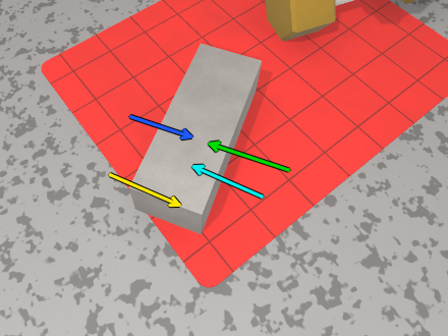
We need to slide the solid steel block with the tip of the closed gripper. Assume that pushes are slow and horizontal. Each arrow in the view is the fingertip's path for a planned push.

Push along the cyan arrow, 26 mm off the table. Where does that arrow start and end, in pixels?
From (262, 196) to (194, 166)

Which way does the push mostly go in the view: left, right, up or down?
left

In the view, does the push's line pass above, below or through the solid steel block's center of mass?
Below it

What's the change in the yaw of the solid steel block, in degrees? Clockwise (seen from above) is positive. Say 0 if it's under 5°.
34
